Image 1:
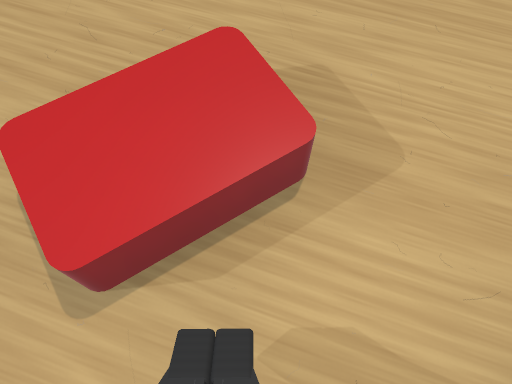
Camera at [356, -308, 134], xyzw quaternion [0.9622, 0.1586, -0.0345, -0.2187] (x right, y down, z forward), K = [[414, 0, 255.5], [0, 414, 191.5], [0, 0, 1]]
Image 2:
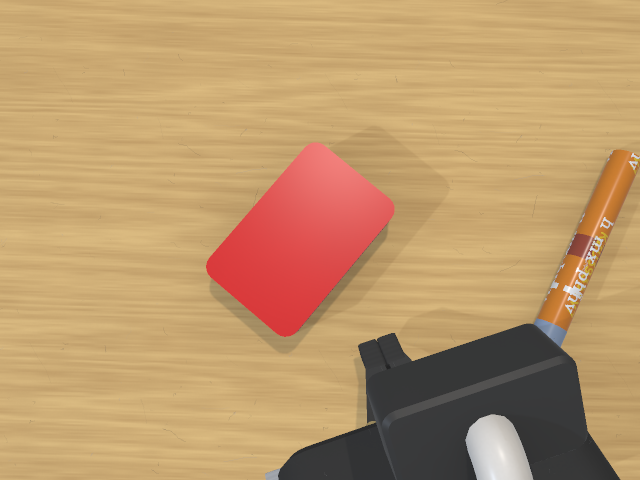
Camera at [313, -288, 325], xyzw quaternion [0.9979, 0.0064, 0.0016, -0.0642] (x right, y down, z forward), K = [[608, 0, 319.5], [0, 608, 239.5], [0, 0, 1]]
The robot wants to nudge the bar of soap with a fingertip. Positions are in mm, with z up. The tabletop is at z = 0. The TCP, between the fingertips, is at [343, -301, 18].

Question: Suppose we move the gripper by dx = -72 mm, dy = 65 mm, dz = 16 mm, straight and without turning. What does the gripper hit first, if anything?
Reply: The bar of soap
